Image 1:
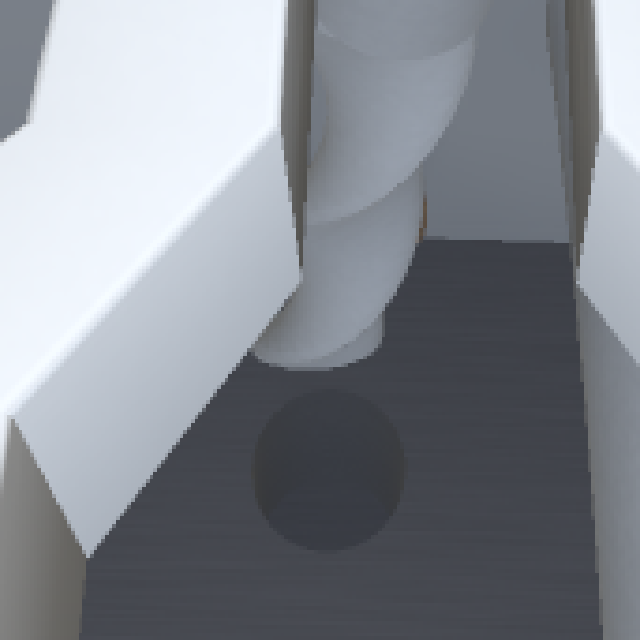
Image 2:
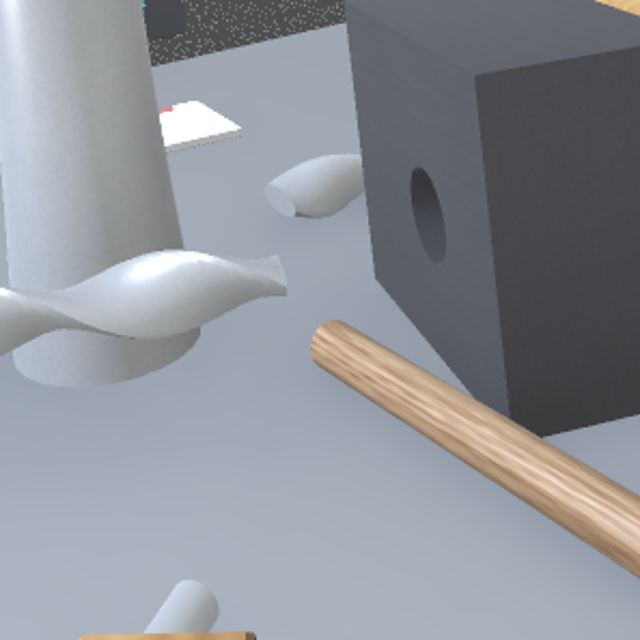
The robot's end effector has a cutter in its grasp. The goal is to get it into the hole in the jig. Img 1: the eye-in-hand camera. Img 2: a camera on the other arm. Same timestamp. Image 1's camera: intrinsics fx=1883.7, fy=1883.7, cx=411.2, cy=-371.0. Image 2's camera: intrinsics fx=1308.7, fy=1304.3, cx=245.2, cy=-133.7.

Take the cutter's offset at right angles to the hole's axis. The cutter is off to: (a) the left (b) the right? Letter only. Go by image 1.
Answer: a

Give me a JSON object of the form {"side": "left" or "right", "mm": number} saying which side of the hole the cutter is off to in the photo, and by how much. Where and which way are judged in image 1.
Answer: {"side": "left", "mm": 1.0}

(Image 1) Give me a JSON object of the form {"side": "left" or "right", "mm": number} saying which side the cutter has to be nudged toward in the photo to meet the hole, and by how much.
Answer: {"side": "right", "mm": 1.0}

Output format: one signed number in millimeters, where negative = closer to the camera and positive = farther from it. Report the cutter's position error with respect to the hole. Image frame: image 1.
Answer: 4.0

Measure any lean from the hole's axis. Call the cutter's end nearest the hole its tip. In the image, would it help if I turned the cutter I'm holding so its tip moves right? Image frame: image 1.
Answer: Yes
